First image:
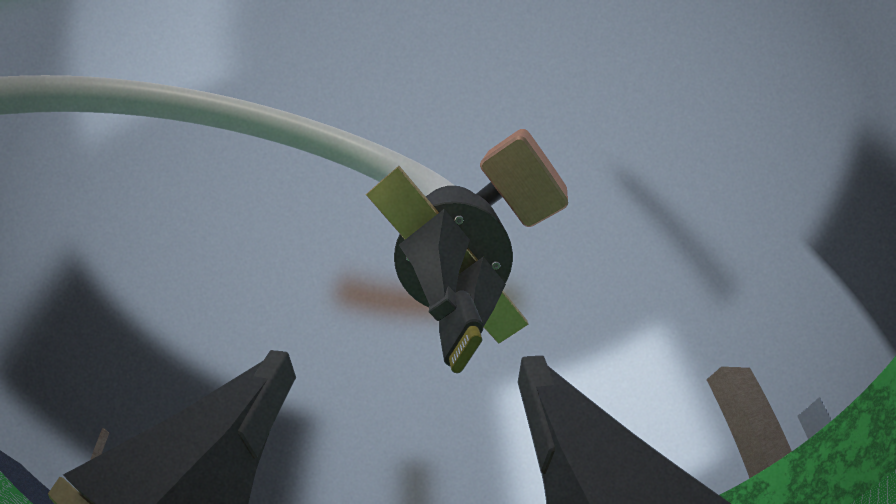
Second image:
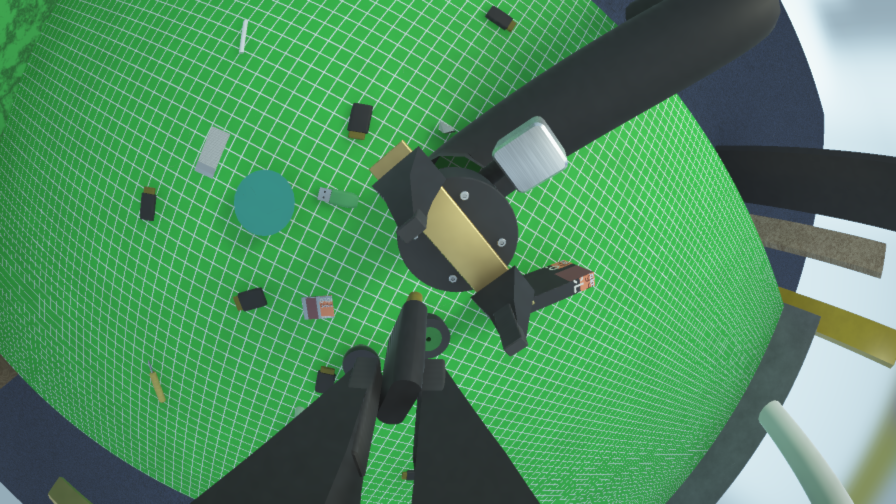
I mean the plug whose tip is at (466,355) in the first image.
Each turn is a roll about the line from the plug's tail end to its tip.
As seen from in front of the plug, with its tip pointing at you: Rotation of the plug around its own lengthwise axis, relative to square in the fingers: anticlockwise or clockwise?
anticlockwise
